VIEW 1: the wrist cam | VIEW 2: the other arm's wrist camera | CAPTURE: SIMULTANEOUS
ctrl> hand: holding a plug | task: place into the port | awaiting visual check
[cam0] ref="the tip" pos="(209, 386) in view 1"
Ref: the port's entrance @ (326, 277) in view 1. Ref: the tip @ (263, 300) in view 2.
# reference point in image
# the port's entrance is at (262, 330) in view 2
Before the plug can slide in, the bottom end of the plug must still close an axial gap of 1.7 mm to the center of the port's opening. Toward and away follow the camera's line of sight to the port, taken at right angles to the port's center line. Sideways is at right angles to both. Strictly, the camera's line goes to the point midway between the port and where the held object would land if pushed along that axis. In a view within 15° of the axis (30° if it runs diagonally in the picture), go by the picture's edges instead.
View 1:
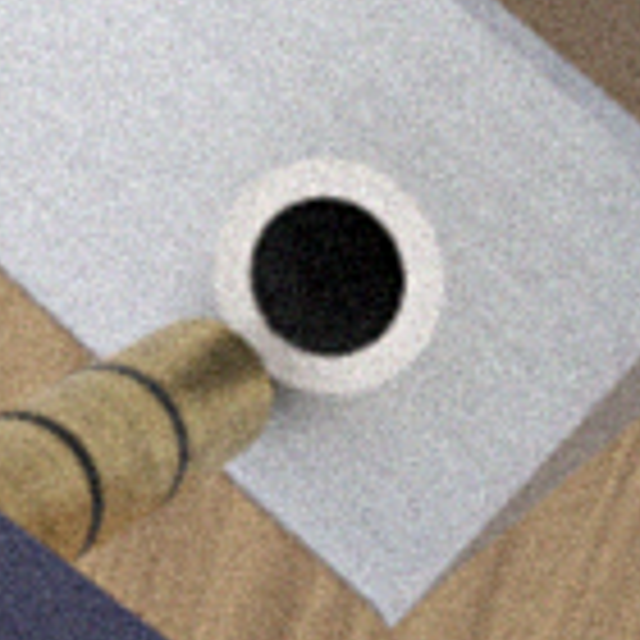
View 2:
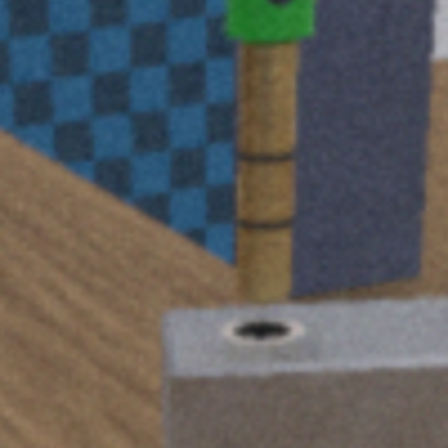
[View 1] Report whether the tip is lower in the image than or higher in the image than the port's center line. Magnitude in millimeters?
1 mm lower
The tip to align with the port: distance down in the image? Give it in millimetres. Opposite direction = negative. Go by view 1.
-1
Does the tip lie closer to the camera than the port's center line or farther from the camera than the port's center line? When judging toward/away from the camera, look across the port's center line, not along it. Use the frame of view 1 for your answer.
farther
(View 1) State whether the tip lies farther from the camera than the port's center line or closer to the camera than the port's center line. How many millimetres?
6 mm farther
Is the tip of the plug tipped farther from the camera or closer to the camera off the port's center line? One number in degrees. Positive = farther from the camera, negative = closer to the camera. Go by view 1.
-1
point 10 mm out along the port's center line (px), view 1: (230, 333)
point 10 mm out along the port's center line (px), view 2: (263, 245)
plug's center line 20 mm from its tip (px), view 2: (267, 126)
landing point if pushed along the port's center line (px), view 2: (262, 314)
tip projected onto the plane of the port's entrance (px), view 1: (225, 376)
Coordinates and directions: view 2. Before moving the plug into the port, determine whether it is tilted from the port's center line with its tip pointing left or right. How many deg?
1° left
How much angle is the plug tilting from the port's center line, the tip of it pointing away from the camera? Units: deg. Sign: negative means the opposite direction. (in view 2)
-1
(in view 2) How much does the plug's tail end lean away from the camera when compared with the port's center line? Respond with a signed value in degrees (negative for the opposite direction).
1
